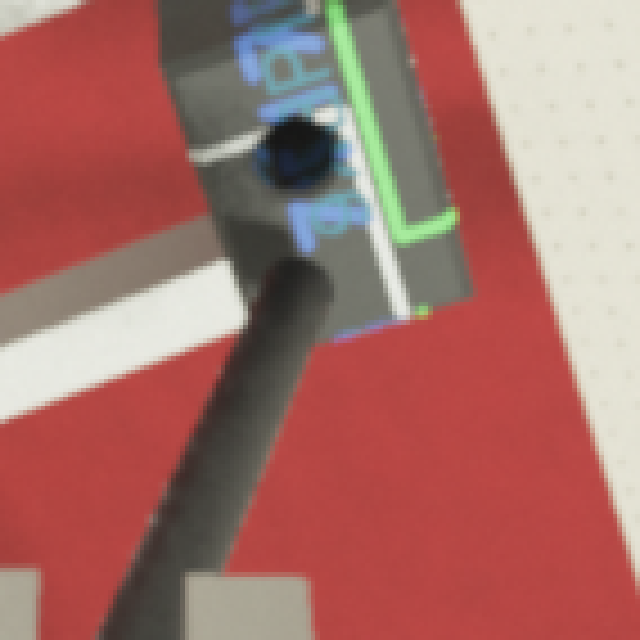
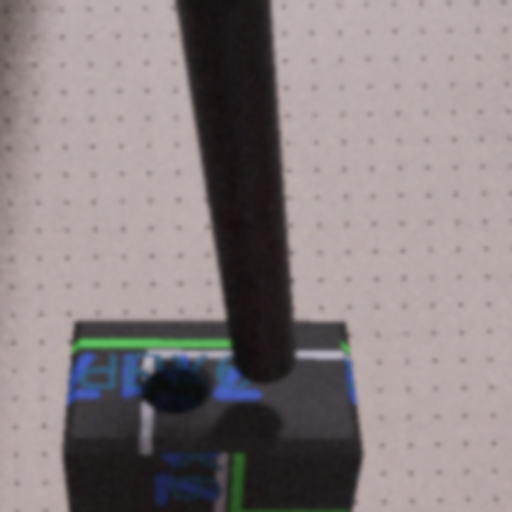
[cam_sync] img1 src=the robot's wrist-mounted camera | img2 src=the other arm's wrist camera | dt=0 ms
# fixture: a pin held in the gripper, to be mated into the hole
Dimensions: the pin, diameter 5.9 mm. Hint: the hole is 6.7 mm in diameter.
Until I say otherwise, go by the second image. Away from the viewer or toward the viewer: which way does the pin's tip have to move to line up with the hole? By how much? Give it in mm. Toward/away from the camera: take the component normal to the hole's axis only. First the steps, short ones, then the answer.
The second image: tip at (264, 357), hole at (174, 385)
The first image: tip at (297, 290), hole at (295, 157)
Let g be the gap along the axis, d the offset away from the second image's camera, and s the offset to the right in the second image
s ≈ 8.4 mm
In the second image it looks 2.6 mm out along the axis: 0.73 g + 0.68 d - 0.04 s = 2.6
In the first image it looks -1.4 mm across the axis (right is positive): 0.99 d + 0.1 s = -1.4
Solving: g = 6.1 mm, d = -2.3 mm
=> away, 2.3 mm
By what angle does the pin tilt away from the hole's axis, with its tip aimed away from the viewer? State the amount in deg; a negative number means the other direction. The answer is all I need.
13
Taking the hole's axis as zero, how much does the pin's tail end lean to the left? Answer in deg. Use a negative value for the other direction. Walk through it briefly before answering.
Tip at (264, 357)
30 mm back along its center line: (234, 94)
If it were straight, that would be at (292, 32)
The difference has a component of 57.1 px to the left
At about 14.57 px/mm, that's 57.1 / 14.57 = 3.9 mm
Its tail end leans asin(3.9 / 30) = 7° that way, so its tip points to the right
=> 7
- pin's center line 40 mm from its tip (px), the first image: (188, 541)
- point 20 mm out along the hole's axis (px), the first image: (312, 277)
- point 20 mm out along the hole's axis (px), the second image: (174, 208)
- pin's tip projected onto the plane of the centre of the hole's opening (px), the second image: (260, 405)
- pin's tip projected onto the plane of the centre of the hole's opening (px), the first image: (292, 255)
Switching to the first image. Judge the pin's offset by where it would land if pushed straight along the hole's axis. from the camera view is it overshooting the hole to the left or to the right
to the left
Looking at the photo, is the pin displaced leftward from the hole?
Yes
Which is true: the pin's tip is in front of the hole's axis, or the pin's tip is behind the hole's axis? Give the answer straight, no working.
behind
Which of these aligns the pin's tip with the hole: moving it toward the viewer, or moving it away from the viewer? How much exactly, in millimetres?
toward, 8.6 mm
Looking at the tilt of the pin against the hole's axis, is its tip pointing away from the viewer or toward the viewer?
away
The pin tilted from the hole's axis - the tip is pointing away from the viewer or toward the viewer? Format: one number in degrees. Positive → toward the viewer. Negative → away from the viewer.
-6
